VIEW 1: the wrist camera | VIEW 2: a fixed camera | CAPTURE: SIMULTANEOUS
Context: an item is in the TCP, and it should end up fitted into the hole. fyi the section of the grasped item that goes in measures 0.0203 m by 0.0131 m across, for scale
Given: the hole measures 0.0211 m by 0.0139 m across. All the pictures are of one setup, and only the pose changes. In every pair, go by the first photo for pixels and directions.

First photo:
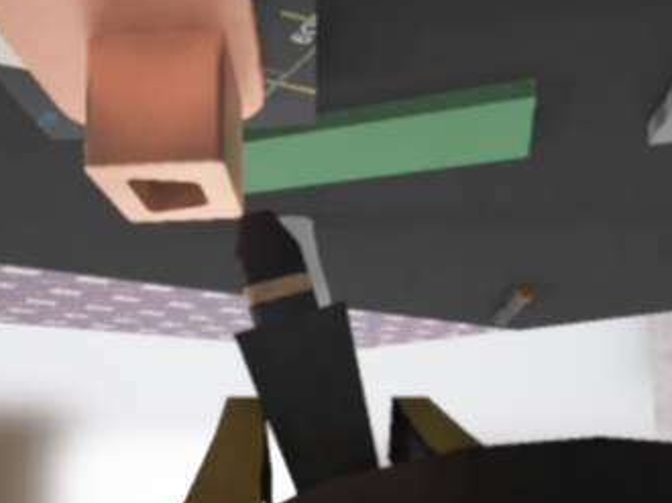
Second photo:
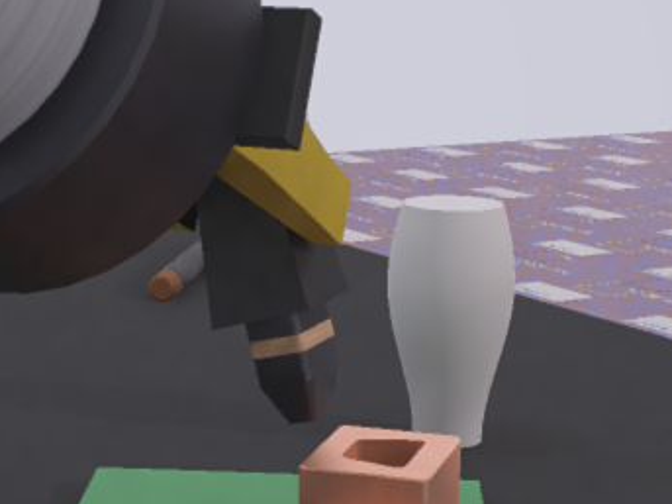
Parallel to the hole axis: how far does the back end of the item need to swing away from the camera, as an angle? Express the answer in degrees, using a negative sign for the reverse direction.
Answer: 0
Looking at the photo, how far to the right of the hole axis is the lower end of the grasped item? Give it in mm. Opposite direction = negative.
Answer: 17.0
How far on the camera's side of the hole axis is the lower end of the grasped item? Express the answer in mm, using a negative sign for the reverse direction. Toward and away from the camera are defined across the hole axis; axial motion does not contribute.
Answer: -1.7
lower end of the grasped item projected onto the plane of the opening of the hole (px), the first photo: (255, 198)
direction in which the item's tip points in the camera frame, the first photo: [-0.28, -0.96, 0.09]
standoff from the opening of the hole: 4.1 mm

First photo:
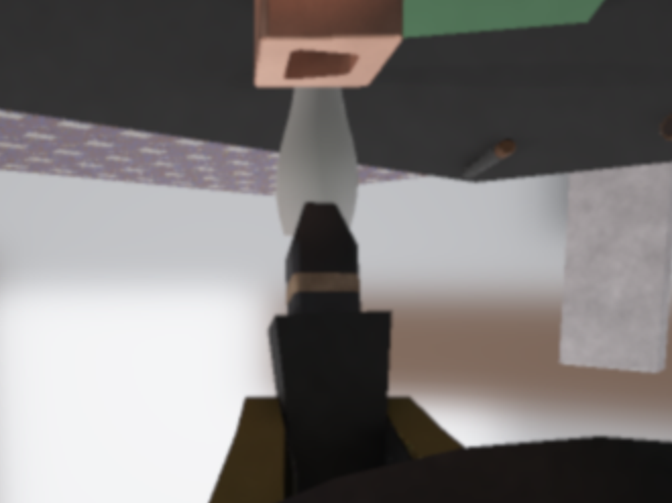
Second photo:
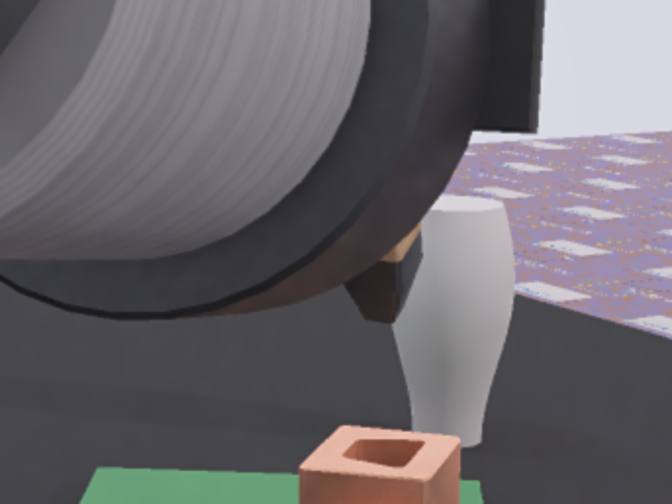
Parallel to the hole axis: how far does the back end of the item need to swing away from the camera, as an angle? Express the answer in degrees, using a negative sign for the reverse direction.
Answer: 10
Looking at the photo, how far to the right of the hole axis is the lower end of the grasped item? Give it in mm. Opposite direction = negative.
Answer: -0.1
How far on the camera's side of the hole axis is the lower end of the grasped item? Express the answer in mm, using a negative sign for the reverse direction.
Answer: 5.1
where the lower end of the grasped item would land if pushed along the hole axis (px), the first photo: (319, 57)
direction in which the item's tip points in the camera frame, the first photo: [-0.04, -1.00, 0.07]
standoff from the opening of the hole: 29.0 mm

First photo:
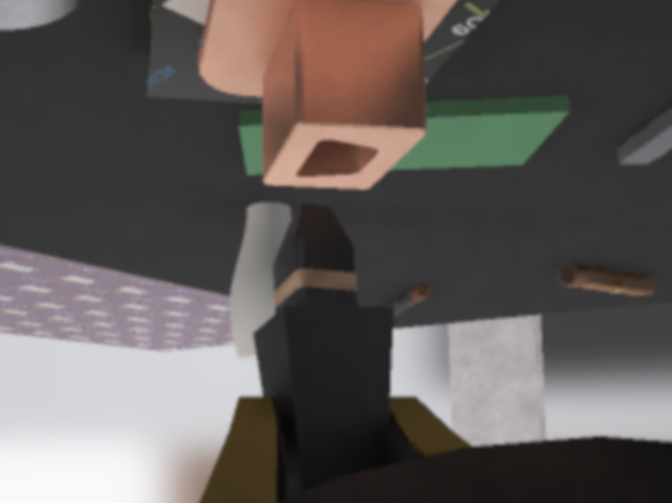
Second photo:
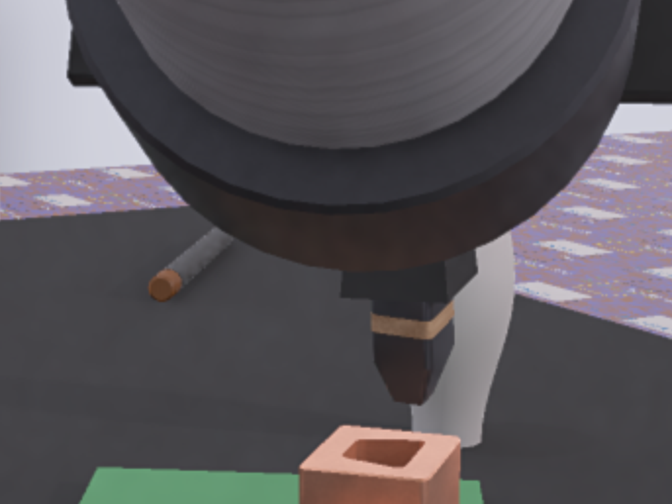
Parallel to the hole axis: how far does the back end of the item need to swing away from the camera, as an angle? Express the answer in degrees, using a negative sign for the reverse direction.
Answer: 2
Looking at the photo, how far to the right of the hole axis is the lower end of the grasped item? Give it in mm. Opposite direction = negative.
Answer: -5.6
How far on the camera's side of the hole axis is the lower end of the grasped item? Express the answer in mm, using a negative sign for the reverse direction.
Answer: 3.1
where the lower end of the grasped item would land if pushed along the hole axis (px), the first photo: (310, 156)
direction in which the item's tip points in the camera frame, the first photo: [-0.04, -0.99, 0.14]
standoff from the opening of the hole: 11.8 mm

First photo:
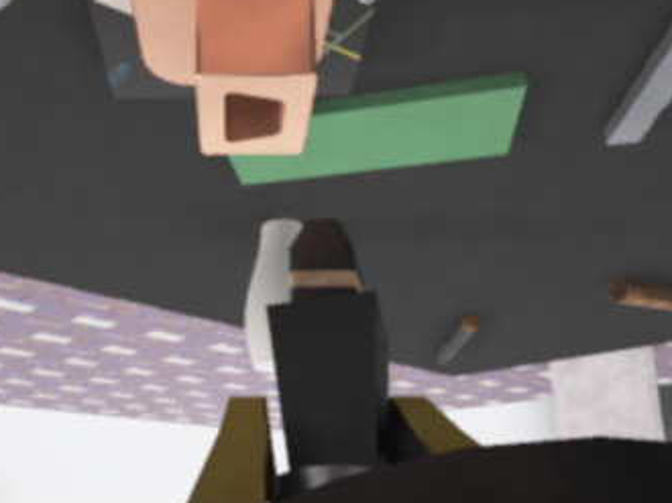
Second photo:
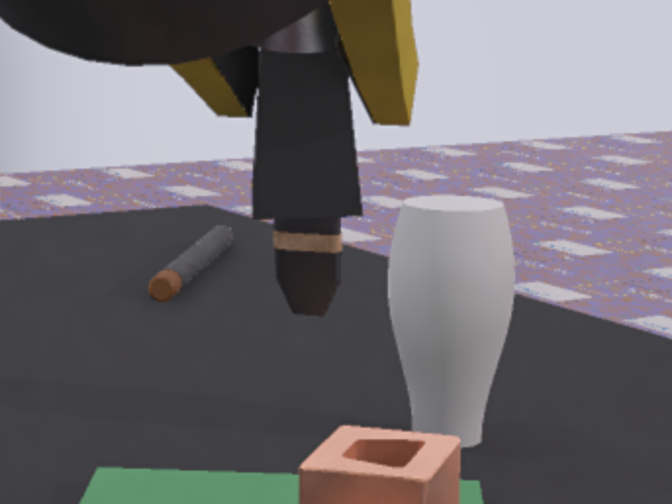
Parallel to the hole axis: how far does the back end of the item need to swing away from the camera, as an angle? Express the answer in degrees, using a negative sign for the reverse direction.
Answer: 8
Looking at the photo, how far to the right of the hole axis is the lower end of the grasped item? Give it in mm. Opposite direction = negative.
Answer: 15.3
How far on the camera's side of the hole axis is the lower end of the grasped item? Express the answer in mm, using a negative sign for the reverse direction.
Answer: 1.0
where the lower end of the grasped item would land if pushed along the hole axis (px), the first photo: (320, 112)
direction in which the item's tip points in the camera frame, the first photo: [0.00, -0.94, 0.35]
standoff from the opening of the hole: 28.3 mm
